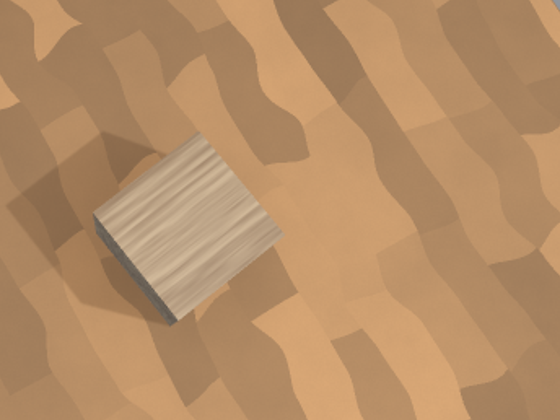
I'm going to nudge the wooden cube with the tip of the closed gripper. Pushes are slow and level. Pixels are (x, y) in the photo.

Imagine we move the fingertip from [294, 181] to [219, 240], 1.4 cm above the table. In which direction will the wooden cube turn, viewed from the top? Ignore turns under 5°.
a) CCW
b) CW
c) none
b
